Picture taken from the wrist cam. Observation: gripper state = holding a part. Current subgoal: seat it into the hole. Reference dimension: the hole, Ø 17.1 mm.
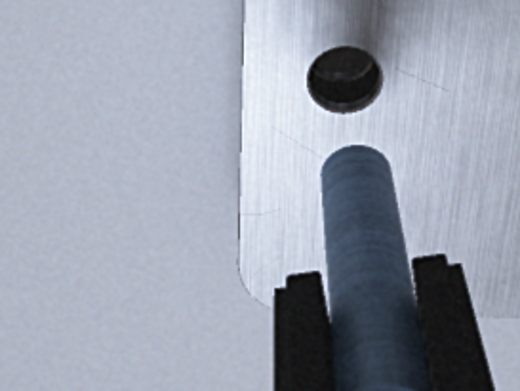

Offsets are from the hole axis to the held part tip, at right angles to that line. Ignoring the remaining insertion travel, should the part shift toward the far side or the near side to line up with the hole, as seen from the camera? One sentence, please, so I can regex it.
It should shift toward the near side.
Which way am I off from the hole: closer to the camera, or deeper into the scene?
Deeper into the scene.
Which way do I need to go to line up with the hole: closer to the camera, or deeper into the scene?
Closer to the camera.
